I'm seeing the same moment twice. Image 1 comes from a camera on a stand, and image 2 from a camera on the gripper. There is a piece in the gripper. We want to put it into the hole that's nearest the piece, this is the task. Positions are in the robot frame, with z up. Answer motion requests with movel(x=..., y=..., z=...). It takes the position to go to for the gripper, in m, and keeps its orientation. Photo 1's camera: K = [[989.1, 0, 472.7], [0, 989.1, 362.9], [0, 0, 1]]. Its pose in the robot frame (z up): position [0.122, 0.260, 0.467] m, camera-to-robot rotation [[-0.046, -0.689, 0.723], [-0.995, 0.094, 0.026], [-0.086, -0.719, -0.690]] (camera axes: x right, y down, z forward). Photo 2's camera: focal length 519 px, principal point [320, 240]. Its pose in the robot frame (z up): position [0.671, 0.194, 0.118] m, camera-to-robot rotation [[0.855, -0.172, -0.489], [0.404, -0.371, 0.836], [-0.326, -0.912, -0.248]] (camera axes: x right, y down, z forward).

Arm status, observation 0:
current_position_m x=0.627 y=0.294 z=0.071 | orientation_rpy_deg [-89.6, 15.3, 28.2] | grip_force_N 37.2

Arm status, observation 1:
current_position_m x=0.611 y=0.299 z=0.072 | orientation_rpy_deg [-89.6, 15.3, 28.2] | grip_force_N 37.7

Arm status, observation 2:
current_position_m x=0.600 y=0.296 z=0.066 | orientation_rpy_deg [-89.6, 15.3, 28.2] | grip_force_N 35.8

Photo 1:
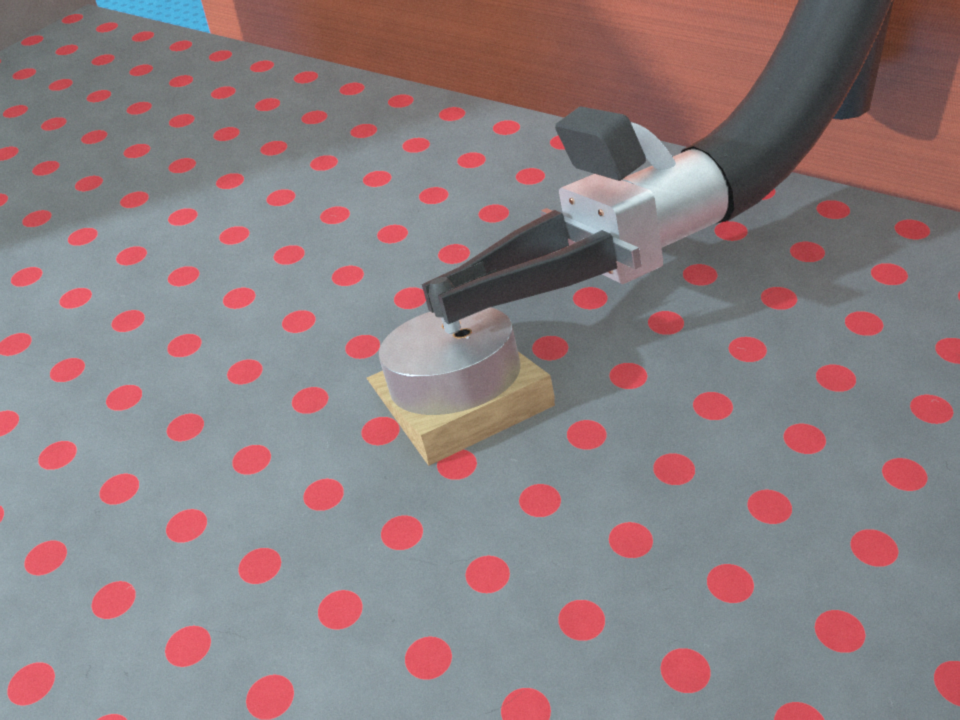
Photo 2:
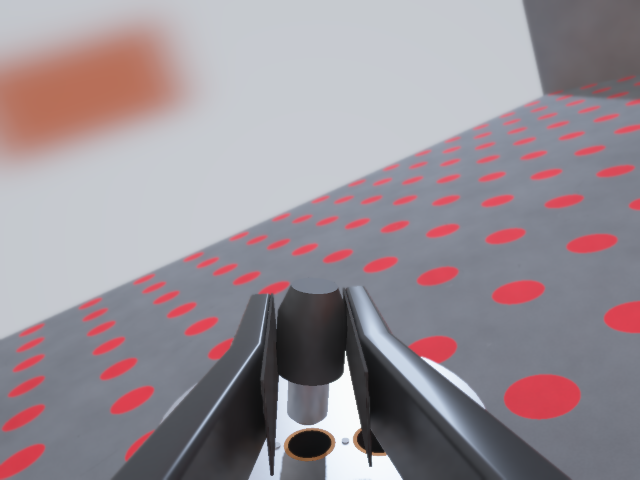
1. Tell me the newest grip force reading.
35.8 N
